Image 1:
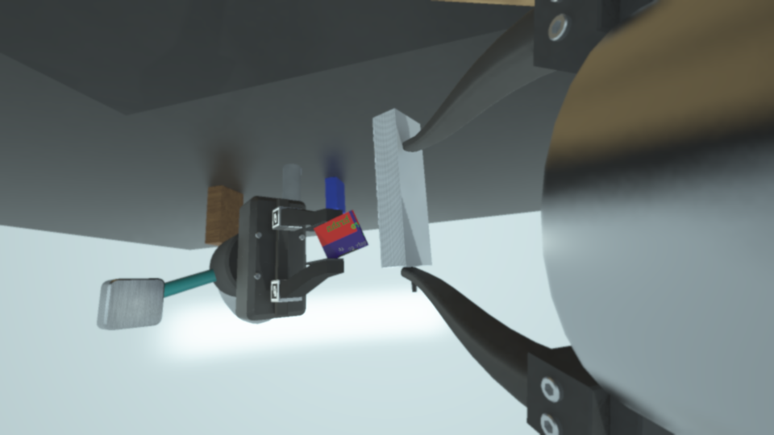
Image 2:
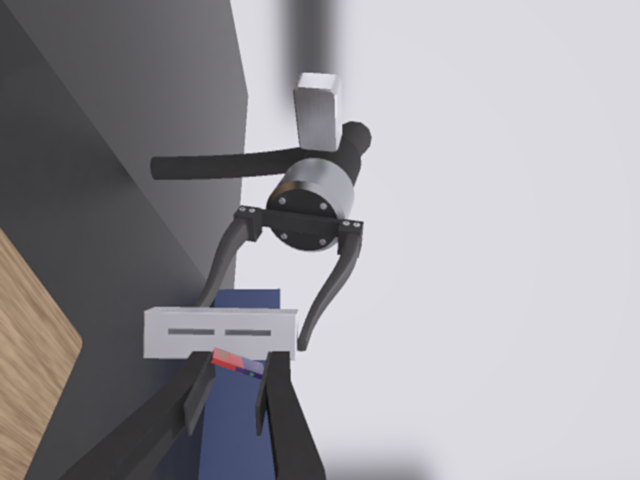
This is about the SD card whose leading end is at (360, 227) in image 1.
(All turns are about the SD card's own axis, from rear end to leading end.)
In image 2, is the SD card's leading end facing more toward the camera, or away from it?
away

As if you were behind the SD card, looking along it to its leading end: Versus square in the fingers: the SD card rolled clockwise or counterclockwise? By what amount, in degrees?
clockwise, 21°
